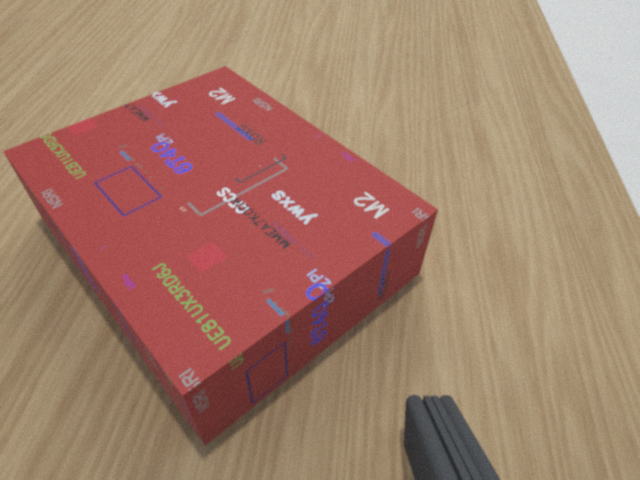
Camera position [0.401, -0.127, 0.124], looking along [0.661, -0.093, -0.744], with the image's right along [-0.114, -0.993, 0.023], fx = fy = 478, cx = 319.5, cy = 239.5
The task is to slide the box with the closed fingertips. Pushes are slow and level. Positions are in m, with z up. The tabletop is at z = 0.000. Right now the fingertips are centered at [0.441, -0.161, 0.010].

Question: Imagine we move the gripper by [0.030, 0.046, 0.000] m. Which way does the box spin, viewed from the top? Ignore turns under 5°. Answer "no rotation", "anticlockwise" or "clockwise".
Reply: clockwise
